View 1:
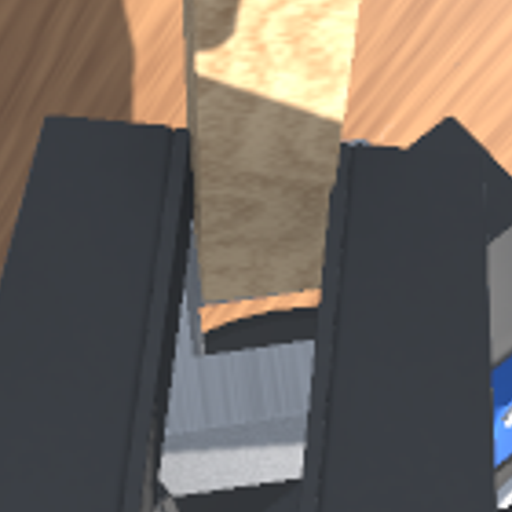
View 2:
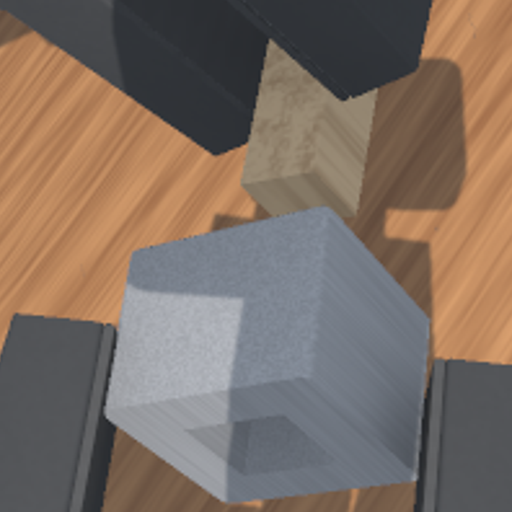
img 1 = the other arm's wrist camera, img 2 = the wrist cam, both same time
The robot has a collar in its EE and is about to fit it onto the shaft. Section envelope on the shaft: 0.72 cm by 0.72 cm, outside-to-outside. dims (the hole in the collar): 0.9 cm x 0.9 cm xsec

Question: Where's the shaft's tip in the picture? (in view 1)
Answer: [254, 240]
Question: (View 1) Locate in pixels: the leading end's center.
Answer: [252, 283]
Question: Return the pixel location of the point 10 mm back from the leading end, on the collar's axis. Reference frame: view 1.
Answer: [263, 334]
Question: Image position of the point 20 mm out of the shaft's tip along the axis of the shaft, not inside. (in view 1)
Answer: [250, 340]
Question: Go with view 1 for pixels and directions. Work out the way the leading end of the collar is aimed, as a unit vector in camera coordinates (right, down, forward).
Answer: [-0.09, -0.39, -0.92]
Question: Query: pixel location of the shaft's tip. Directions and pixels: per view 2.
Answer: [298, 200]
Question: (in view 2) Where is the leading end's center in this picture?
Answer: [283, 285]
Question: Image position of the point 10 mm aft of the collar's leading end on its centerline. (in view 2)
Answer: [269, 393]
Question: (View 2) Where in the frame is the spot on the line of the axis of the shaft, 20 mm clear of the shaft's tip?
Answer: [258, 419]
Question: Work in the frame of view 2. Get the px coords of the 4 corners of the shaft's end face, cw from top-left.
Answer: [239, 184], [314, 171], [356, 215], [284, 227]
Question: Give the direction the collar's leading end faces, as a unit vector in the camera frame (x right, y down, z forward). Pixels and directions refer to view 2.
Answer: [0.12, -0.90, 0.43]
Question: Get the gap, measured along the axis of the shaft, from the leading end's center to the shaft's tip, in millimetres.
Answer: 8 mm
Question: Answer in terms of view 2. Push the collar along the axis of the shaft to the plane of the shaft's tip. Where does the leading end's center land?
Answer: [298, 200]
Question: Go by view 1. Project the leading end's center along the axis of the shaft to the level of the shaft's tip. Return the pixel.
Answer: [254, 239]
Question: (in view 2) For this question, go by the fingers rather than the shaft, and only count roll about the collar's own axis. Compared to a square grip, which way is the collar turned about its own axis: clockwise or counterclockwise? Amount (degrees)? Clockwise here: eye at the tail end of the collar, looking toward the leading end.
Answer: Counterclockwise, 31 degrees
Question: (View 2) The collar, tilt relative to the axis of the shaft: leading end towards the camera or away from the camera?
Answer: Away
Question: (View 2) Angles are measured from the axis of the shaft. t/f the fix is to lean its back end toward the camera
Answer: false
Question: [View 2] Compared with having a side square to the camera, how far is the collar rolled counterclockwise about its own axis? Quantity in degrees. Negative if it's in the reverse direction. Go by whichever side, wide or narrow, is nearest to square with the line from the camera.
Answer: 34
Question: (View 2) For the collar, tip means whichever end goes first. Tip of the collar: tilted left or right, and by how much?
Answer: Left by 3°
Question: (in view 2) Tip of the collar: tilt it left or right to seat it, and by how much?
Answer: Right by 3°
